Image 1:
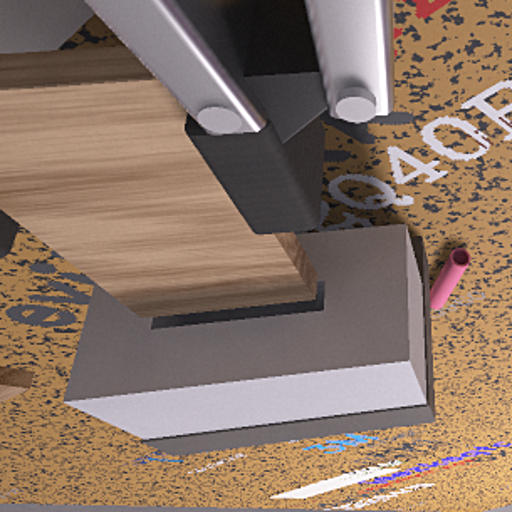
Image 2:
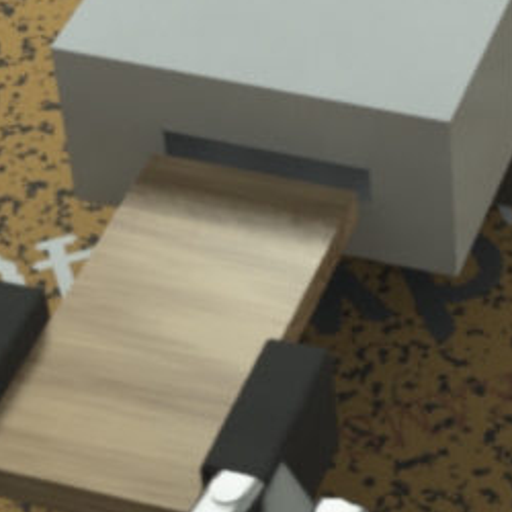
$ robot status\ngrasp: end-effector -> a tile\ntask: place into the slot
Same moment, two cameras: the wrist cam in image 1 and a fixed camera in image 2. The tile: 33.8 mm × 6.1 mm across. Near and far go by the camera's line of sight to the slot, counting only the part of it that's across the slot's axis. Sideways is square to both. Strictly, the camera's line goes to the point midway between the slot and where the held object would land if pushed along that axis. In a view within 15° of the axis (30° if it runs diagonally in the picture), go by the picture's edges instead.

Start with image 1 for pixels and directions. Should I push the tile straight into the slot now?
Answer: Yes. It's lined up and straight, so guide it straight in.
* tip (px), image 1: [232, 295]
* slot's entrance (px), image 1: [240, 304]
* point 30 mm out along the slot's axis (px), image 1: [179, 235]
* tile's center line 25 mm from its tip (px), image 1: [179, 236]
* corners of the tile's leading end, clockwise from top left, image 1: [148, 290], [317, 273], [315, 299], [142, 318]
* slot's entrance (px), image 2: [266, 166]
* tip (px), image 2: [255, 186]
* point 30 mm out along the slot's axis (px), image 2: [193, 297]
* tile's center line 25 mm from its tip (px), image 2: [193, 295]
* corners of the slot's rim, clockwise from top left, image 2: [162, 129], [369, 169], [371, 202], [166, 162]
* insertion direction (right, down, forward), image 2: [0.29, -0.58, 0.76]
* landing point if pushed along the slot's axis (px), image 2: [266, 165]
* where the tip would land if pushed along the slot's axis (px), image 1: [240, 304]
